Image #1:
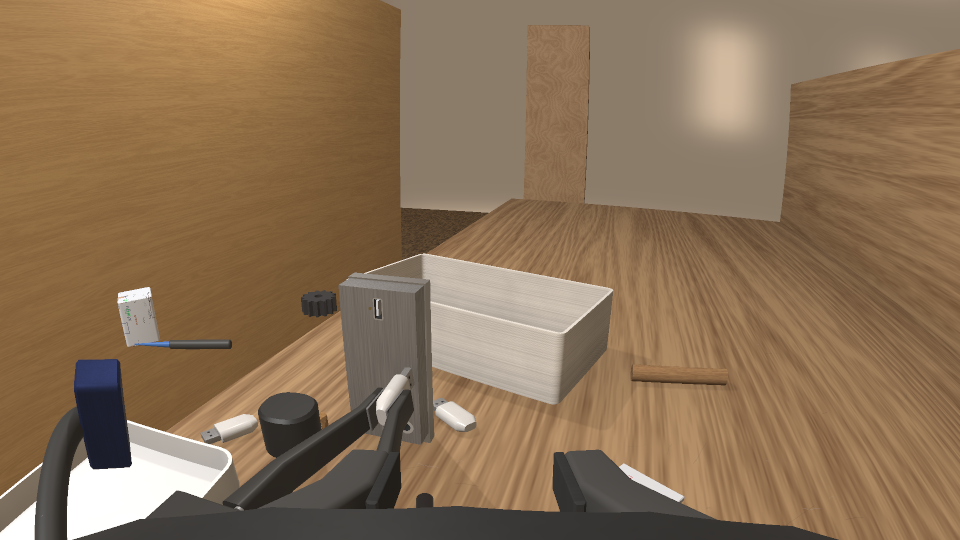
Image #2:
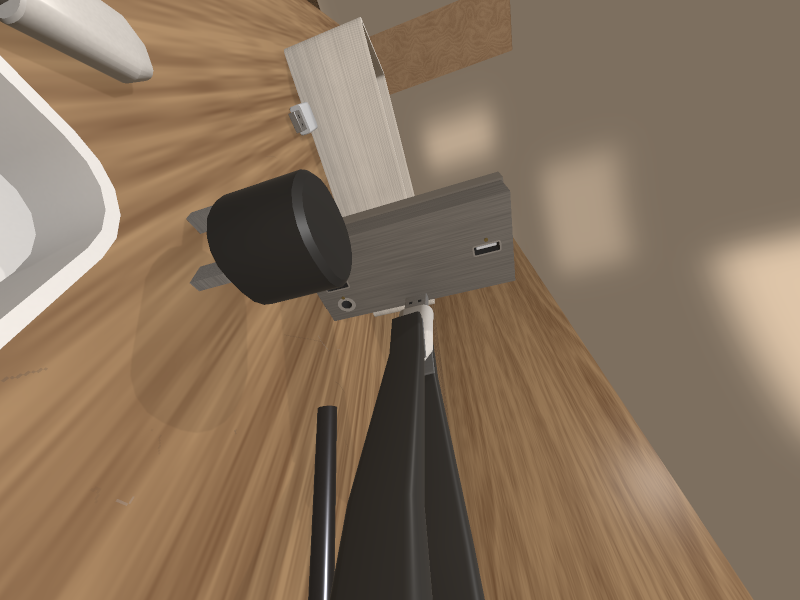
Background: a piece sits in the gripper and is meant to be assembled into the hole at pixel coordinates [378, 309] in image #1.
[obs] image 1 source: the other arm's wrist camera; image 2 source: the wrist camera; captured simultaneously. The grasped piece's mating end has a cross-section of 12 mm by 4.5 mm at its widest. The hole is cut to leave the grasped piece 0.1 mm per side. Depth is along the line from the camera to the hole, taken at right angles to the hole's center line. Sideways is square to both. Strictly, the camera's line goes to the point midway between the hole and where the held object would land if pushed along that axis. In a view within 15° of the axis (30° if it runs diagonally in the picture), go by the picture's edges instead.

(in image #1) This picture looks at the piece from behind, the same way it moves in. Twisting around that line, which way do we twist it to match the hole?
Clockwise.

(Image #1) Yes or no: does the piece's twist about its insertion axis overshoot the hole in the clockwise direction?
No

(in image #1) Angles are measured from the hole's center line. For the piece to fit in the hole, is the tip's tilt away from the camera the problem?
No

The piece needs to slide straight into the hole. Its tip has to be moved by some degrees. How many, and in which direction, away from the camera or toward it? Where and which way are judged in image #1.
4 degrees, away from the camera.

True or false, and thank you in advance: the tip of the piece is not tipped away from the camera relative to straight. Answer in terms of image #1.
True

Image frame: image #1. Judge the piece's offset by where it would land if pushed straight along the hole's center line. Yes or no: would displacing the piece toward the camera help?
Yes

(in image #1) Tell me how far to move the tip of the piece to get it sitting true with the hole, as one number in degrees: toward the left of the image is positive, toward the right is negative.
-4°

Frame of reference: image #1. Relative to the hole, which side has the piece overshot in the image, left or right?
Right
